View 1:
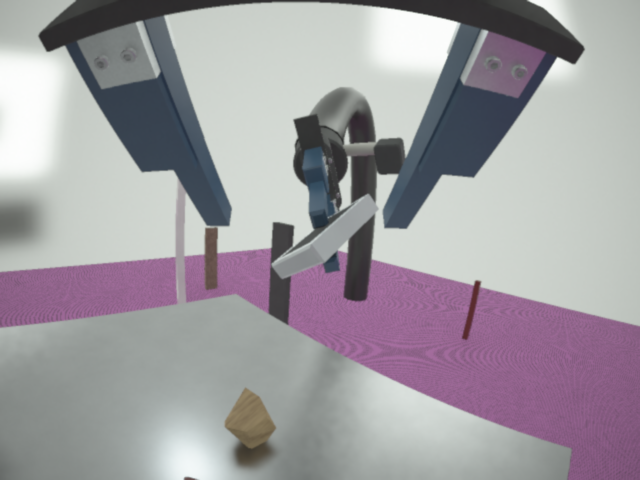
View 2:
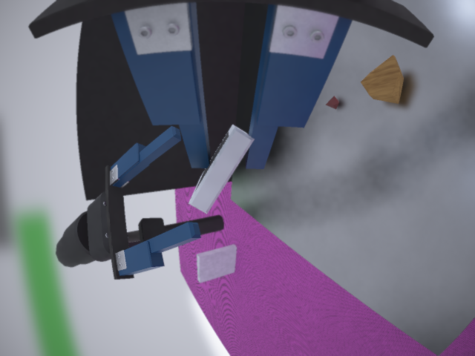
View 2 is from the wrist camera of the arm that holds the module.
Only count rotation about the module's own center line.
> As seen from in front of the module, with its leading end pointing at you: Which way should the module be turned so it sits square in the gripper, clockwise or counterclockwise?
clockwise
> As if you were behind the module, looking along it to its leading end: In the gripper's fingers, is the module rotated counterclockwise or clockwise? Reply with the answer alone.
clockwise
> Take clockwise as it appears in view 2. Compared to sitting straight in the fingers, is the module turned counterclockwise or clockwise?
clockwise
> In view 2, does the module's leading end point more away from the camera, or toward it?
away
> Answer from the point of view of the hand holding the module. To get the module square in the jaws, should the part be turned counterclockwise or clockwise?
counterclockwise
